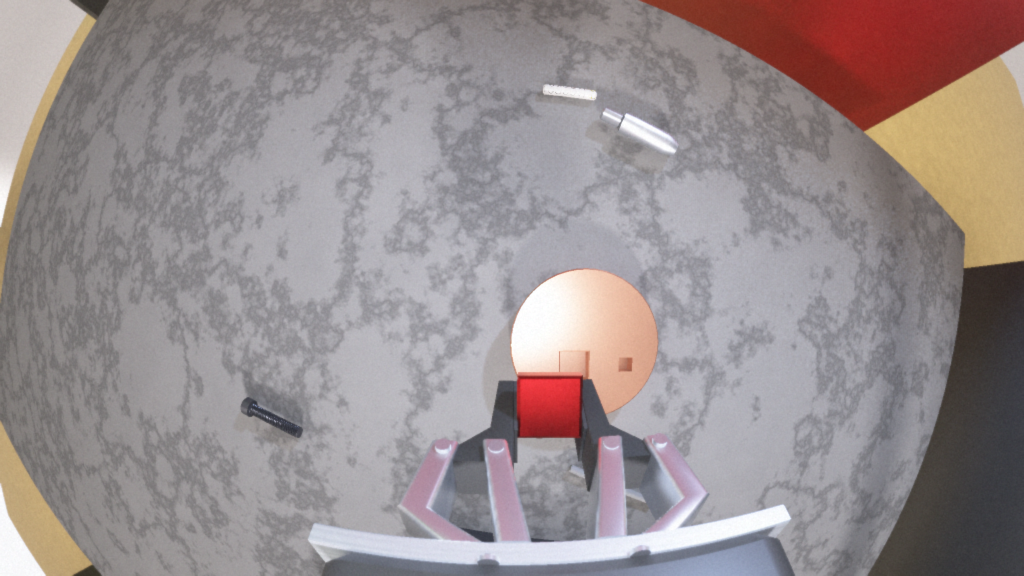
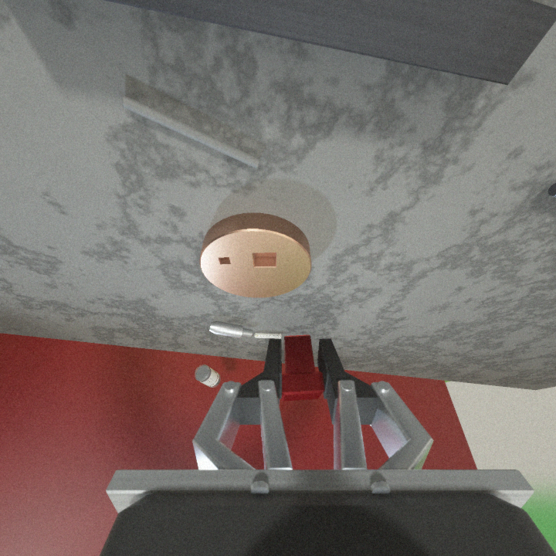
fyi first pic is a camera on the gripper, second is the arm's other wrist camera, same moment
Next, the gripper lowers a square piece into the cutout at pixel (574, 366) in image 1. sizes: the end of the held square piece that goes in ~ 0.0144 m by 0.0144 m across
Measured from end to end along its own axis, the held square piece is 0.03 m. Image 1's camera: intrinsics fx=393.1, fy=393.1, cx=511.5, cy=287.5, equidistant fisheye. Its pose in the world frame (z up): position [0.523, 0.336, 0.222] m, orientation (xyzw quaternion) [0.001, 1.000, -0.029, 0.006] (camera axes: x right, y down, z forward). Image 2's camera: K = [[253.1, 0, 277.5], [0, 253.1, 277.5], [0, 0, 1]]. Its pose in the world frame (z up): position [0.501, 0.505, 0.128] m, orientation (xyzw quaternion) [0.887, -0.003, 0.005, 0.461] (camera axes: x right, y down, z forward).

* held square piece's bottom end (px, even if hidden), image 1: [546, 390]
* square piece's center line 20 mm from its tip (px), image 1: [548, 401]
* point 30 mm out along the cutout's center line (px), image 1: [583, 375]
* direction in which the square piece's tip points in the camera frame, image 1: [0.06, 0.07, 1.00]
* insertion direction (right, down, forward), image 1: [0.01, 0.06, 1.00]
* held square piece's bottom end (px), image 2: [296, 339]
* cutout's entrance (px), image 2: [264, 260]
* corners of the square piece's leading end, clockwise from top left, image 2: [285, 335], [308, 334], [306, 342], [284, 344]
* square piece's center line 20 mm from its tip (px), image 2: [300, 376]
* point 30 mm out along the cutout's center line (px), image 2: [263, 297]
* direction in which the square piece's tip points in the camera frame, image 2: [-0.06, -0.83, 0.56]
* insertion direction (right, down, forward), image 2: [-0.01, -0.82, 0.58]
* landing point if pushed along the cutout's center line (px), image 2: [291, 259]
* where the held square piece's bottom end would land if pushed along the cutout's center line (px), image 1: [538, 367]
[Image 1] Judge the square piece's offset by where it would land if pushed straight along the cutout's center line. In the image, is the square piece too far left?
Yes
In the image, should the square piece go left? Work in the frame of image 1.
No
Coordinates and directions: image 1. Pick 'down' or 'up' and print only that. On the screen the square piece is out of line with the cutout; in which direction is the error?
down
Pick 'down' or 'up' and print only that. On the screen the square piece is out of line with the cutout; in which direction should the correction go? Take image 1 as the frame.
up
